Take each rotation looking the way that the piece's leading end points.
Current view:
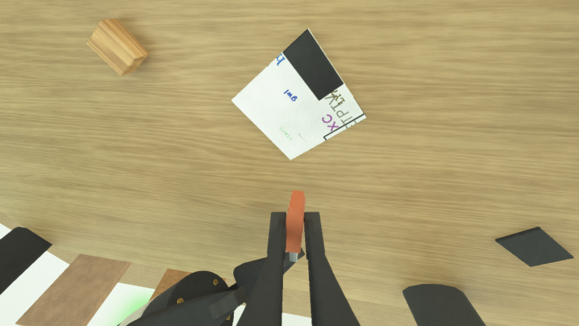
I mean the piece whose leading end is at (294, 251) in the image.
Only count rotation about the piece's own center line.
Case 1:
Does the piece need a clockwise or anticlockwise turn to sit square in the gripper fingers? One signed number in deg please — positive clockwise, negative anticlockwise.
-9
